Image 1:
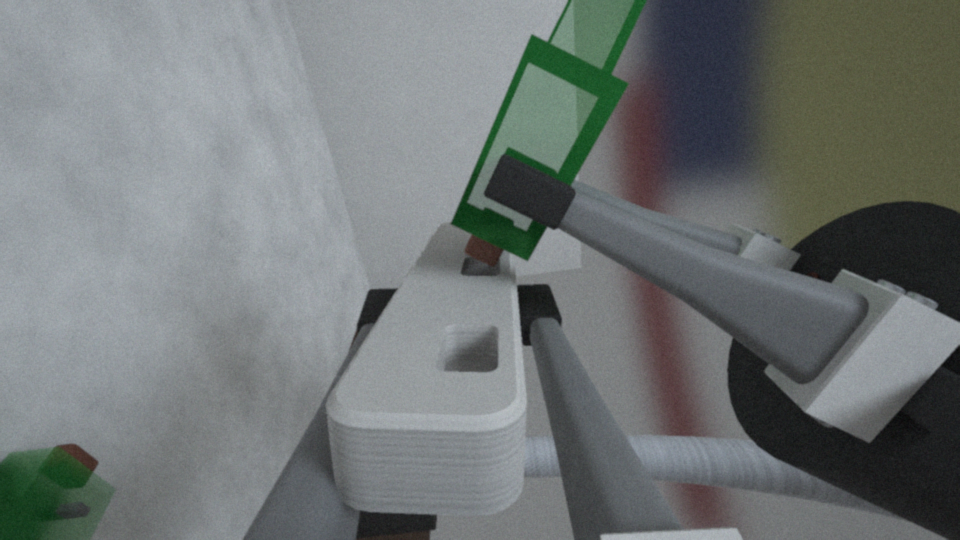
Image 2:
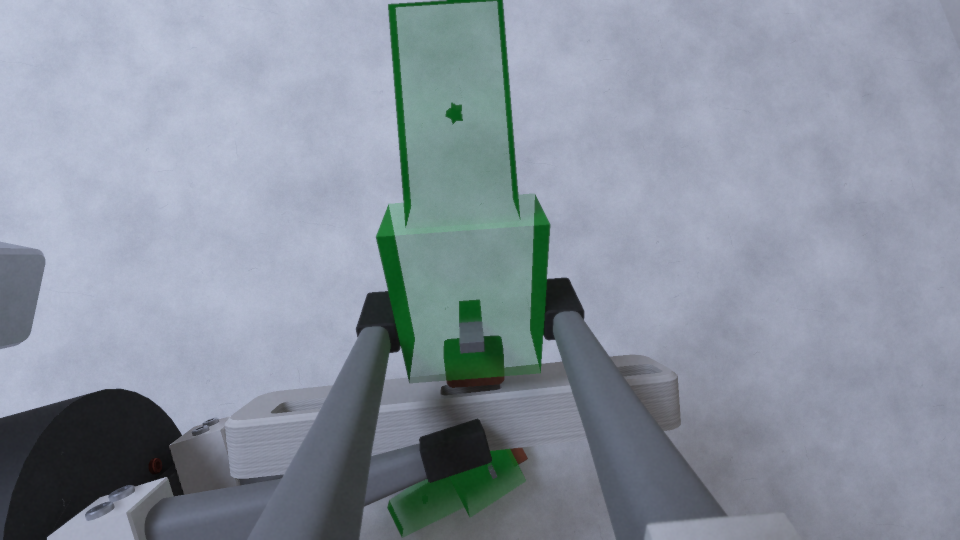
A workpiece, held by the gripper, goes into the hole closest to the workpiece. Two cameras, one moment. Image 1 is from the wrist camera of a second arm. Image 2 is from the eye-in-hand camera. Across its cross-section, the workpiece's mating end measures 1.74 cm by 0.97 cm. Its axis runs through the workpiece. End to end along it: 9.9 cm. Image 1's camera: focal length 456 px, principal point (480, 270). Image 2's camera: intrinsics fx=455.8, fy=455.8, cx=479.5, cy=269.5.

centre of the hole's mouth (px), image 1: (481, 265)
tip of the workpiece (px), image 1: (481, 252)
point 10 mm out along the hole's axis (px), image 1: (481, 231)
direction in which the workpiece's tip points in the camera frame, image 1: [-0.43, 0.86, 0.29]
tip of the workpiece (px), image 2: (475, 375)
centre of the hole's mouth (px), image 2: (470, 387)
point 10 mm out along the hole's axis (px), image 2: (467, 355)
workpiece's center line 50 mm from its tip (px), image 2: (463, 223)
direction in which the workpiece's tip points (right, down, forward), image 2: [0.06, 0.88, 0.46]
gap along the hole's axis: 3 mm
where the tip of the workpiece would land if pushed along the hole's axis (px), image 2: (476, 386)
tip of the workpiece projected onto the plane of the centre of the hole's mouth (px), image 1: (481, 264)

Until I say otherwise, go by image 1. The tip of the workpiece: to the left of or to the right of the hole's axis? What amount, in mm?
0 mm

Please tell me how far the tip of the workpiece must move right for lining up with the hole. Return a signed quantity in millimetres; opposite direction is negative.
0

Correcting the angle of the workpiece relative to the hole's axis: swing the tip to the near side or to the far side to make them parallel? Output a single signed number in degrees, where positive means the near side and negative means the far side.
1

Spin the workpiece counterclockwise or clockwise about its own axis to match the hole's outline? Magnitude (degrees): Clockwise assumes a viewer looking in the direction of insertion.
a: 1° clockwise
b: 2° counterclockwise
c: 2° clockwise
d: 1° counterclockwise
b

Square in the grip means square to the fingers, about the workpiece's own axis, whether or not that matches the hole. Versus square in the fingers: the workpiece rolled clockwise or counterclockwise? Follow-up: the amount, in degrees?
0°

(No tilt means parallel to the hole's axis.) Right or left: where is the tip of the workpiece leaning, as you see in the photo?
left

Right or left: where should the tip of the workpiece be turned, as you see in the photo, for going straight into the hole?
right
